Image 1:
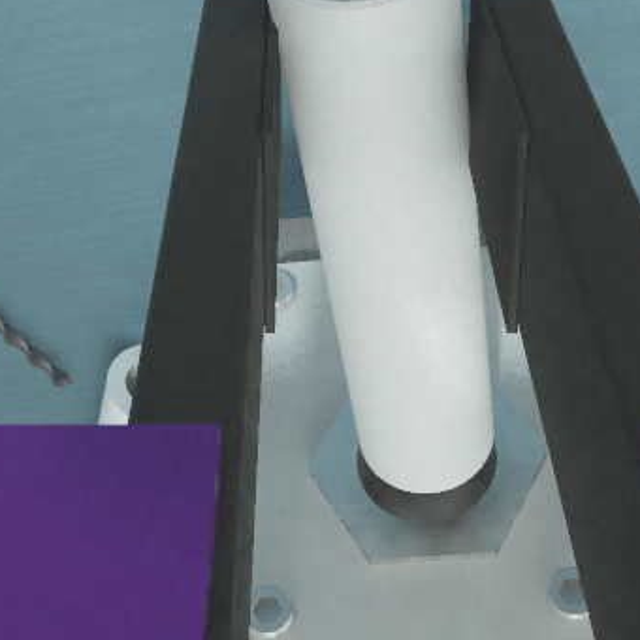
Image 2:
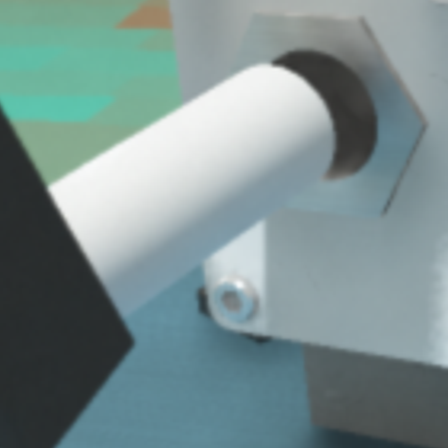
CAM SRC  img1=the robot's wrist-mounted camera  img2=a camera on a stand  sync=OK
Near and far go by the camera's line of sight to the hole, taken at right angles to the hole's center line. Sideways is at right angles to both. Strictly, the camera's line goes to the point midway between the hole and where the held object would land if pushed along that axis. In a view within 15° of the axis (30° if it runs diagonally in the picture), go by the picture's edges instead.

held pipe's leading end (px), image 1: (426, 431)
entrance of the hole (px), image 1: (426, 457)
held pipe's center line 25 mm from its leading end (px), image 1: (410, 319)
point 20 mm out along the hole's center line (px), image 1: (413, 375)
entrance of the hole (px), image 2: (316, 115)
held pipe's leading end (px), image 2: (276, 128)
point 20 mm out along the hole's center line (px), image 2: (235, 168)
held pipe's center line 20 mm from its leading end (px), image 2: (191, 184)
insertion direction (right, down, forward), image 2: [0.58, -0.28, 0.76]
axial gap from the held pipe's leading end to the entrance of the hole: 8.9 mm
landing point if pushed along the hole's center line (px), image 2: (311, 106)
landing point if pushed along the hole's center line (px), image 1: (431, 466)
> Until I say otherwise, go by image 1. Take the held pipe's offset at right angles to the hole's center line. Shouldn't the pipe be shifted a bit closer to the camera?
No
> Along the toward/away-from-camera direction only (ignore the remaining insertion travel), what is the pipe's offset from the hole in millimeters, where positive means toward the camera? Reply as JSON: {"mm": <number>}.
{"mm": 1.3}
